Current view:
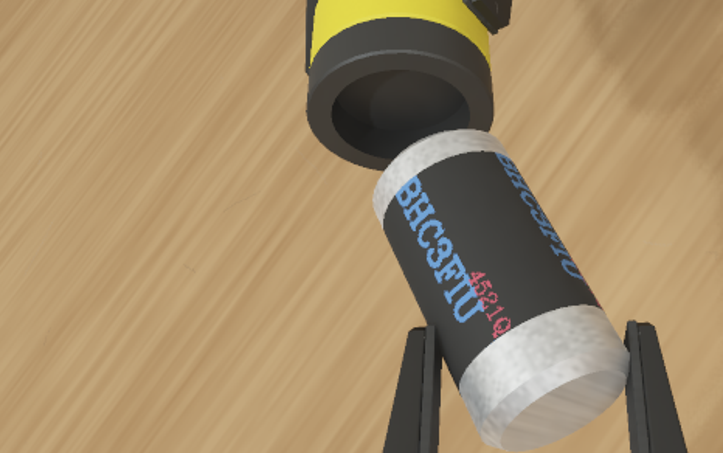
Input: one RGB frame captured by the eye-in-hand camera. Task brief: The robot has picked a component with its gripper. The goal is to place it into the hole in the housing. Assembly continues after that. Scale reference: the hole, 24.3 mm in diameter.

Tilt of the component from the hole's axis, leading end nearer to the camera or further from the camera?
further

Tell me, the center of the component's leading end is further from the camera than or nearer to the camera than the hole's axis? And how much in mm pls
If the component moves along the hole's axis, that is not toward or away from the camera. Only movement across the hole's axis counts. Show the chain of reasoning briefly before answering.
Leading end at (436, 172), hole at (401, 117)
Gap along the axis ≈ 15.6 mm
Pushed straight in, it lands at (434, 100)
Its miss has a component of 16.4 px nearer to the camera
Scale that way ≈ 3.79 px/mm
Offset = 16.4 / 3.79 = 4.3 mm
Final answer: nearer, 4.3 mm
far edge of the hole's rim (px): (402, 159)
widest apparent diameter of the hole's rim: 139 px
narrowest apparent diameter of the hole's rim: 90 px
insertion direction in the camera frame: [-0.08, -0.79, 0.61]
